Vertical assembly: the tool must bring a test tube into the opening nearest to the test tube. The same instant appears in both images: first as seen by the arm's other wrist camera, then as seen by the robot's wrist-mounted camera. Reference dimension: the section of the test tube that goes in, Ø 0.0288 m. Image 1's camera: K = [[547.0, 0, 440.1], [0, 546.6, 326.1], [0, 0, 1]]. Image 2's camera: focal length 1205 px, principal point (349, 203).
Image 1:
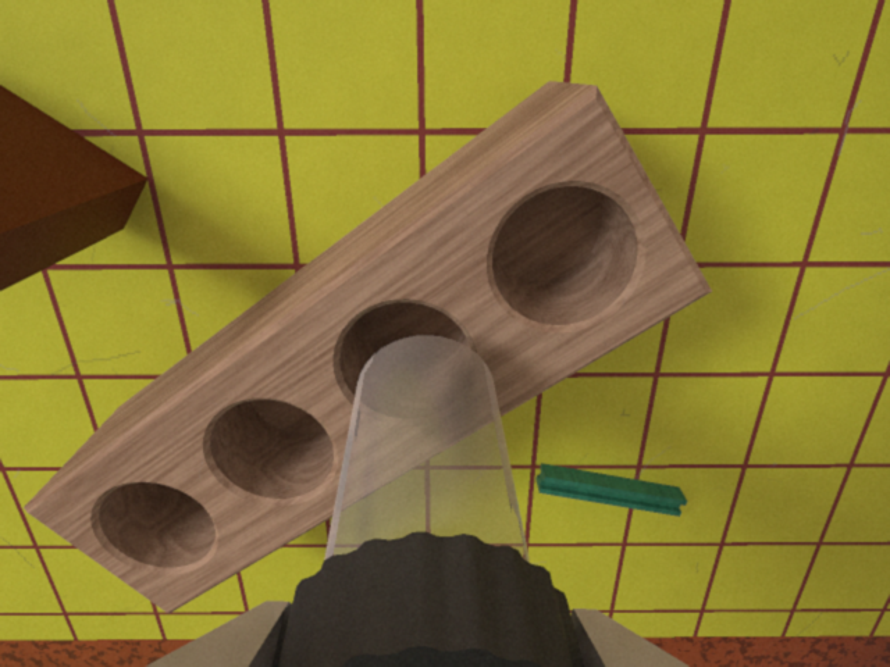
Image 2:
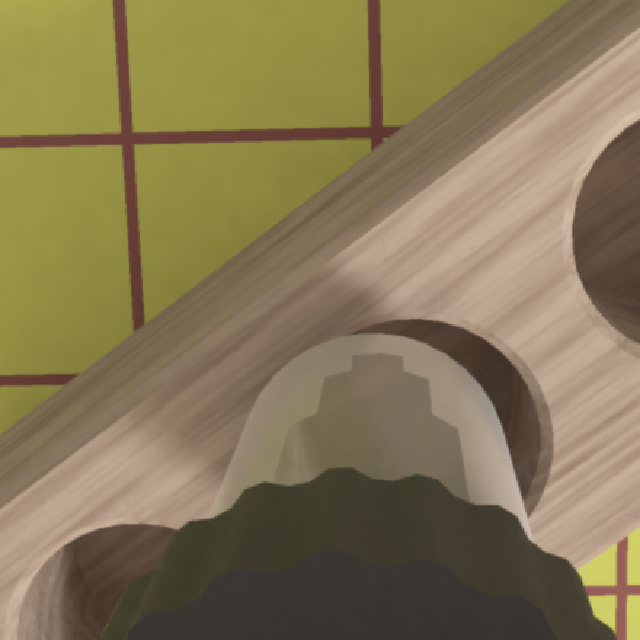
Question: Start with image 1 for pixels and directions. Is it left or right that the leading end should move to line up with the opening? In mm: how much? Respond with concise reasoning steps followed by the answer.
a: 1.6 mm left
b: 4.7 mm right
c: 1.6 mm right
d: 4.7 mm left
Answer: Leading end at (425, 392), opening at (405, 366)
Gap along the axis ≈ 8.2 mm
Pushed straight in, it lands at (426, 373)
Its miss has a component of 21.2 px right
Scale that way ≈ 4.48 px/mm
Offset = 21.2 / 4.48 = 4.7 mm
=> d
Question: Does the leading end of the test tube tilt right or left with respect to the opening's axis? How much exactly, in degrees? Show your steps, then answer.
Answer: Leading end at (425, 392)
50 mm back along its center line: (427, 615)
If it were straight, that would be at (417, 602)
The difference has a component of 11.3 px right
At about 7.77 px/mm, that's 11.3 / 7.77 = 1.5 mm
Its tail end leans asin(1.5 / 50) = 2° that way, so its leading end points left
=> Left, 2 degrees
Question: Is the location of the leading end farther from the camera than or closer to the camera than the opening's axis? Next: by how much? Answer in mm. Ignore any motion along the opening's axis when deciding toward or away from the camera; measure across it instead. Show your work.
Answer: Image 1: leading end at (425, 392), opening at (405, 366)
Image 2: leading end at (373, 460), opening at (413, 446)
Let g be the gap along the axis, d the offset away from image 1's camera, and s the offset to the right in image 1
s ≈ 4.7 mm
In image 1 it looks 5.1 mm out along the axis: 0.49 g + 0.87 d - 0.03 s = 5.1
In image 2 it looks 1.1 mm out along the axis: 0.37 g - 0.92 d - 0.15 s = 1.1
Solving: g = 8.3 mm, d = 1.4 mm
=> Farther, 1.4 mm
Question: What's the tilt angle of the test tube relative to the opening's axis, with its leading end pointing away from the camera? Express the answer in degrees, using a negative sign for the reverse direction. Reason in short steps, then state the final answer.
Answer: If it were straight, the test tube would be seen about 32° from end-on
It's seen about 35° from end-on
Its tail end leans 35 - 32 = 3° farther from the camera, so its leading end points closer to the camera
=> -3
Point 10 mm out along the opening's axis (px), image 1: (403, 390)
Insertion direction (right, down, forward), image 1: [0.00, -0.42, 0.91]
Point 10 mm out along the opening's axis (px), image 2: (416, 481)
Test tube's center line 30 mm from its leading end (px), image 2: (366, 581)
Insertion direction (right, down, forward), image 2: [0.01, -0.18, 0.98]
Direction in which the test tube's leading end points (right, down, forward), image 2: [0.04, -0.13, 0.99]
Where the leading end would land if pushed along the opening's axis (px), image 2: (373, 432)
